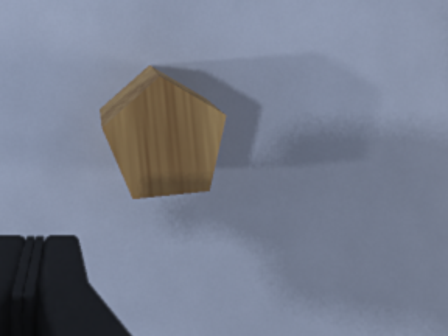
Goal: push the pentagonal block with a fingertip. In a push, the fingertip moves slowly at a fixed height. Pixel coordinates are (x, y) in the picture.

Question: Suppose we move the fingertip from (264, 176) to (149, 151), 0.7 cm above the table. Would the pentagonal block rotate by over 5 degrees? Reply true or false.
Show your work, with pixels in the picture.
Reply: In the picture, it goes mostly left.
The center of mass is at (160, 130). Projected to the push's height, it's at (157, 125).
The push's line passes below the center of mass.
Pushing left, below the center of mass, turns it clockwise.
Answer: true
